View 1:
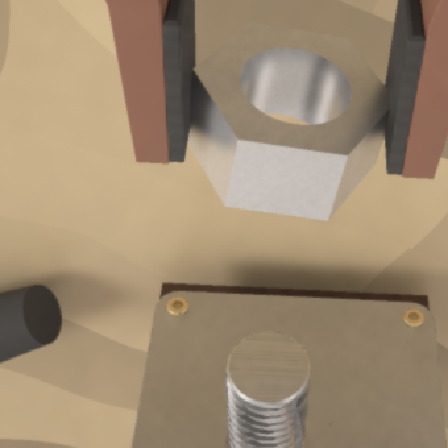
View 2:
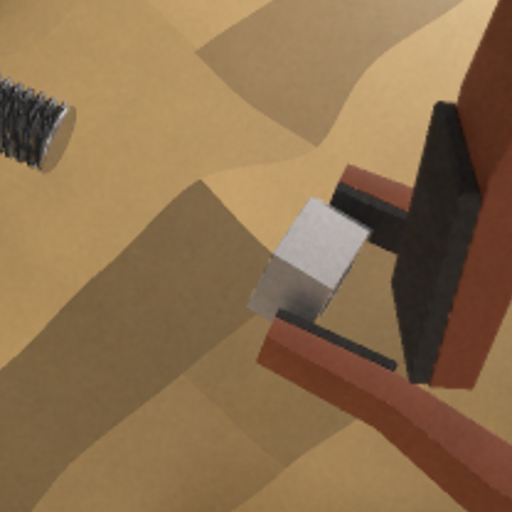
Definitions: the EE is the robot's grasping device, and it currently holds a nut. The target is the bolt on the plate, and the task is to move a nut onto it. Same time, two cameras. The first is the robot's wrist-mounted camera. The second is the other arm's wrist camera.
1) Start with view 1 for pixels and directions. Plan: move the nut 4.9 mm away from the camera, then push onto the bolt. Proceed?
No. That move goes the wrong way. Tilt the nut's back end 8° left, pivoting on its leading end. Shift the nut 4.9 mm towards the camera. Then push it straight on.

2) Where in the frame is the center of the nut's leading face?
[280, 150]

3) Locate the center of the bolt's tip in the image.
[268, 366]

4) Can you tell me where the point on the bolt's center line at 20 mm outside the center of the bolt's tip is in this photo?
[271, 300]

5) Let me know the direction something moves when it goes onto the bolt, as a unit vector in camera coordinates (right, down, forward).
[-0.06, 0.76, 0.65]

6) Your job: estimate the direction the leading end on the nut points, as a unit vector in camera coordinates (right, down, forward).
[-0.19, 0.75, 0.63]

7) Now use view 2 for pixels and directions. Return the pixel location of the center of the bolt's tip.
[61, 140]

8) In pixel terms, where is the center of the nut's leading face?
[282, 250]

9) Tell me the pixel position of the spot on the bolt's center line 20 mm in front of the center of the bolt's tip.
[147, 179]

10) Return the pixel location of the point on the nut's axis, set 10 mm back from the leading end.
[323, 275]

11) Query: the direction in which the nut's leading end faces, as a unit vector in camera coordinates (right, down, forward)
[-0.84, -0.51, 0.18]

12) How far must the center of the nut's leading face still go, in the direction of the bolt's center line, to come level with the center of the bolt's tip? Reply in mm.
51.0 mm

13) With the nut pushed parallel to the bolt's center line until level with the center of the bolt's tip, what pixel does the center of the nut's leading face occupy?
[61, 152]

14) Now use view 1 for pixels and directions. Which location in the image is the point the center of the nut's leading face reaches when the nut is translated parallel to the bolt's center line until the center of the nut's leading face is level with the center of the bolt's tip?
[270, 342]

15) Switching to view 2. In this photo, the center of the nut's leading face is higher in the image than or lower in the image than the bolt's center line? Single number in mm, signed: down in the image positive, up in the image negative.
2.2

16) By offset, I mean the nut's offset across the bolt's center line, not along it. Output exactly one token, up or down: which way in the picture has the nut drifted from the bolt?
down

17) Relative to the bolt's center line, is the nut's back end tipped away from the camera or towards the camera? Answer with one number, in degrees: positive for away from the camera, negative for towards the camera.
-3
